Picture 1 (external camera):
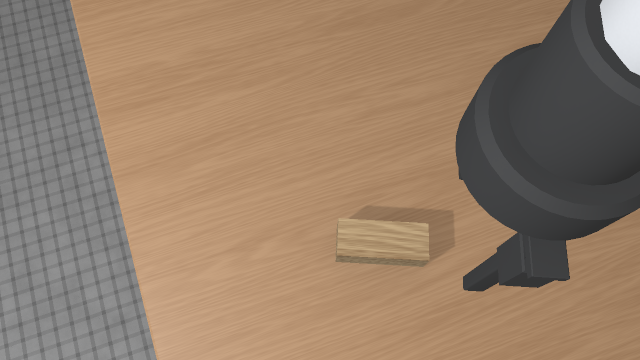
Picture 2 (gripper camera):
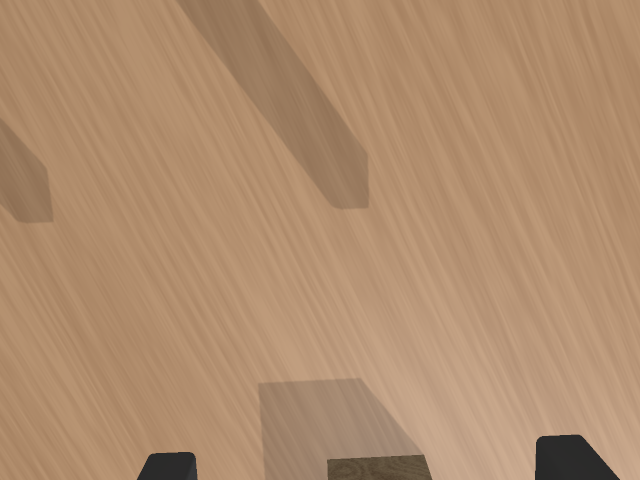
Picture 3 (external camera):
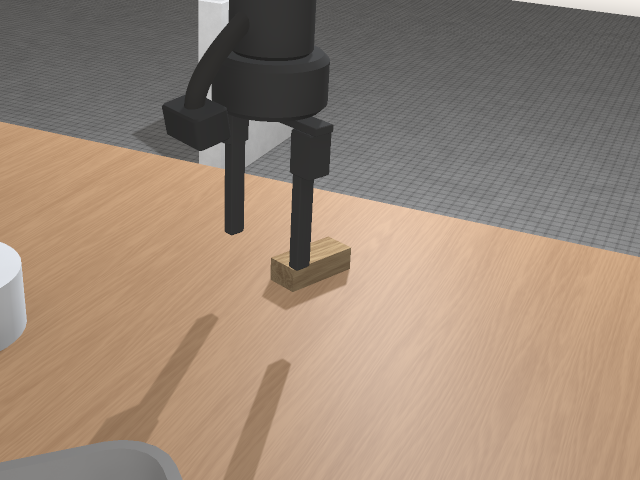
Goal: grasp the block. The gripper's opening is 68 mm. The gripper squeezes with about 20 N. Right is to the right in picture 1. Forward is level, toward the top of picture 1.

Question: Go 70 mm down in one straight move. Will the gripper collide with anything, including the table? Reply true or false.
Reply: true
